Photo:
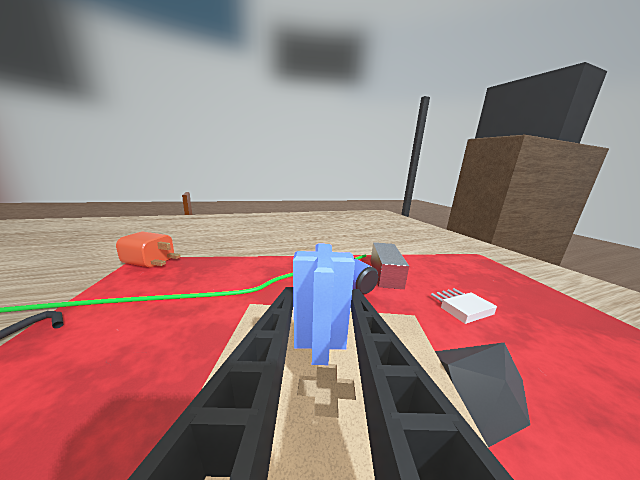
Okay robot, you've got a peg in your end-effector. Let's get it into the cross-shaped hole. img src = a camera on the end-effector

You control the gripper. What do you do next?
Swing the peg's rear end 3.7° away from the viewer, pivoting on its lower end. Turn it 2.2° clockwise, as seen from its rear end. Shift the peg 4.6 mm to the right and 5.3 mm toward the viewer. Then push it straight in.
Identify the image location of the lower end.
(320, 344)
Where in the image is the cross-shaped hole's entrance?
(326, 387)
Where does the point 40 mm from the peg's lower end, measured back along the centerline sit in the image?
(323, 271)
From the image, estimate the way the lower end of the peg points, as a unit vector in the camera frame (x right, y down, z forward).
[-0.03, 0.93, 0.38]
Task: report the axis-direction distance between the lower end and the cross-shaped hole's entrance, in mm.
20.0 mm
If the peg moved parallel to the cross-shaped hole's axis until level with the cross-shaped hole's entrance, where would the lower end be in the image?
(318, 376)
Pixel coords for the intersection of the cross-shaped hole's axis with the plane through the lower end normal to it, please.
(329, 354)
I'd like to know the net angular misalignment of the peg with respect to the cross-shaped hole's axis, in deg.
3.8°
